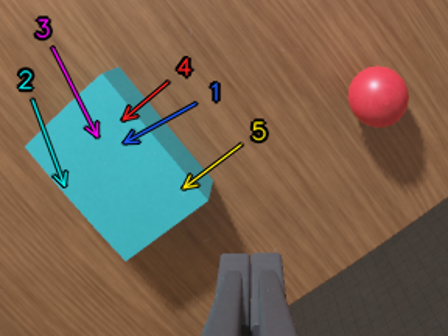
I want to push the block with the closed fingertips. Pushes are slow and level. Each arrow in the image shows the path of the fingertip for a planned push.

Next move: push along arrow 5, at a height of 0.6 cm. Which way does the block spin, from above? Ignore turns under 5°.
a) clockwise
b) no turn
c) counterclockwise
a
